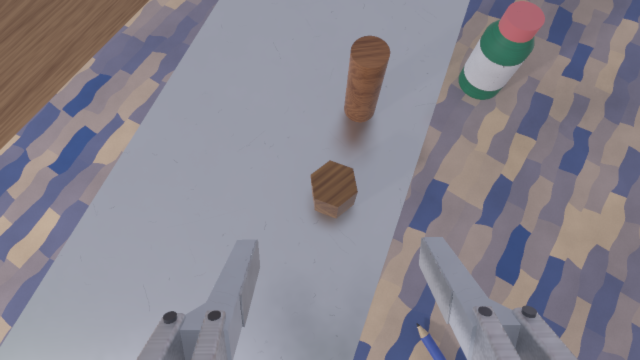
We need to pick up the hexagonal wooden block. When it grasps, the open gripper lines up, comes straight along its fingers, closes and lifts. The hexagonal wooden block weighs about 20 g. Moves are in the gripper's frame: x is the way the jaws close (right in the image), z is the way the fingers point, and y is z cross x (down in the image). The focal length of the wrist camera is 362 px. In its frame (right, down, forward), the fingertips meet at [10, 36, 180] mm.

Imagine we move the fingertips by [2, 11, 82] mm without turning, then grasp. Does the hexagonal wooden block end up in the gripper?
No

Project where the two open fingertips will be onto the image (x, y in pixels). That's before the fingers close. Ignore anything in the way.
[279, 205] and [390, 204]

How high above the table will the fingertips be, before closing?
41 mm
